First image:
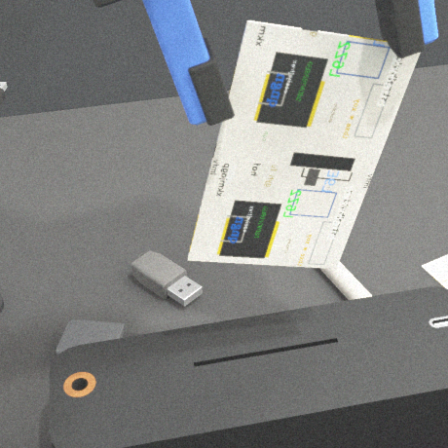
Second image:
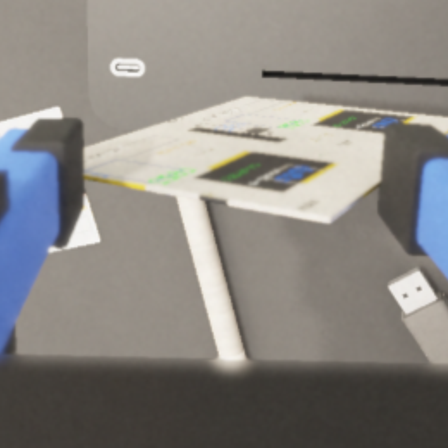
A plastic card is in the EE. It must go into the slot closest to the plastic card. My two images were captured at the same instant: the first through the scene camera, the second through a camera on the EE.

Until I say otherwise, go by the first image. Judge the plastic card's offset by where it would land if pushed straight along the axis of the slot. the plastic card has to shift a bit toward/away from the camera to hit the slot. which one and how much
toward, 1.7 mm
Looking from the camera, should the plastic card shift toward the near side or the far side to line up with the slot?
Near side
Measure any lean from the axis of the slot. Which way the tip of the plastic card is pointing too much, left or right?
It points too much to the left.
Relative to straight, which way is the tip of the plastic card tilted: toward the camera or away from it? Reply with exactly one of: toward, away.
toward
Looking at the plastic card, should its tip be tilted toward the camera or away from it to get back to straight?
away
